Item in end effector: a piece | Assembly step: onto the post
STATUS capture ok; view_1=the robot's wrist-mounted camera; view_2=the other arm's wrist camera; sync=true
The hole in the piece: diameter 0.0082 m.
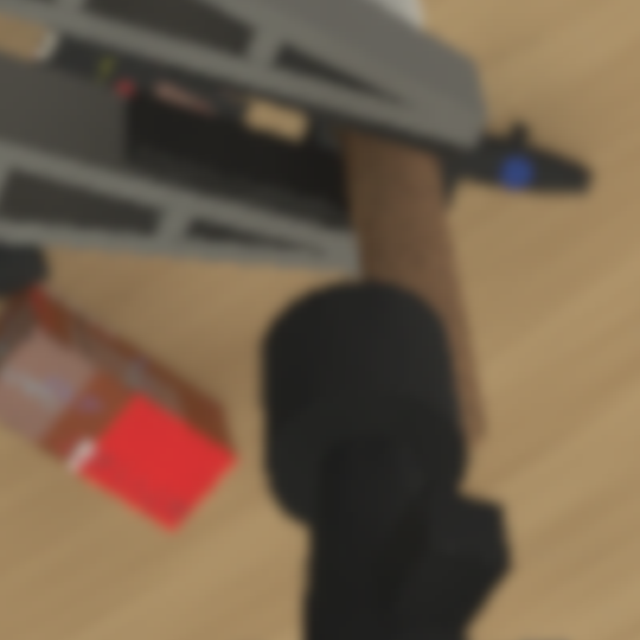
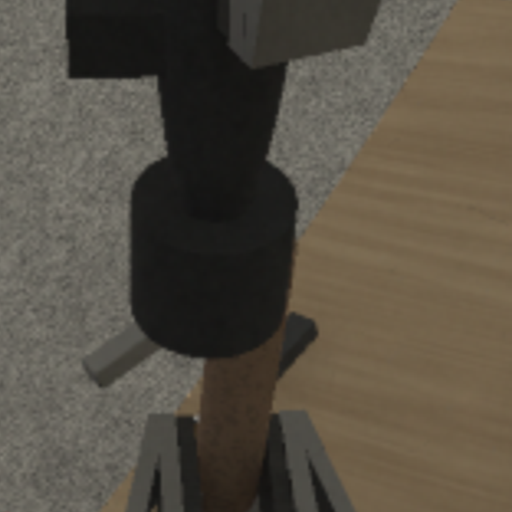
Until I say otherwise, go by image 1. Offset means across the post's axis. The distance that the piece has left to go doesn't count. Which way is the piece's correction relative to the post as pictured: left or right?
Right

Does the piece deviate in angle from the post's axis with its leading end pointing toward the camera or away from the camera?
Away

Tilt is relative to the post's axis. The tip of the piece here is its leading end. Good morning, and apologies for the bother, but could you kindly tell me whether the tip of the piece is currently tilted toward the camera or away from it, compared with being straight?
Away

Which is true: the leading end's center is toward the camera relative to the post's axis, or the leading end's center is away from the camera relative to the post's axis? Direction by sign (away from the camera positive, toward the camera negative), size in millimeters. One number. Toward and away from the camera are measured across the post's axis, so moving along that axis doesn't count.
-9.5

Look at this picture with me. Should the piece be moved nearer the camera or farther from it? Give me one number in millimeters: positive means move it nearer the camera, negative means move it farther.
-9.5 mm

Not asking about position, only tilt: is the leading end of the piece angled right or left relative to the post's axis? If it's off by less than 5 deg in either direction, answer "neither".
neither
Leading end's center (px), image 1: (354, 351)
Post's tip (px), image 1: (434, 429)
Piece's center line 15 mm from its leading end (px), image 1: (369, 494)
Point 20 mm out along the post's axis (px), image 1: (465, 630)
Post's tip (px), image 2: (257, 241)
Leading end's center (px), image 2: (207, 304)
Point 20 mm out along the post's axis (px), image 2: (277, 63)
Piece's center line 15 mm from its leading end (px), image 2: (215, 173)
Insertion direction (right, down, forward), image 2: [-0.01, 0.88, 0.47]
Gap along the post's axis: 0.4 mm
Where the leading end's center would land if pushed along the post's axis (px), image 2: (207, 307)
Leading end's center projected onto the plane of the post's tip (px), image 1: (354, 347)
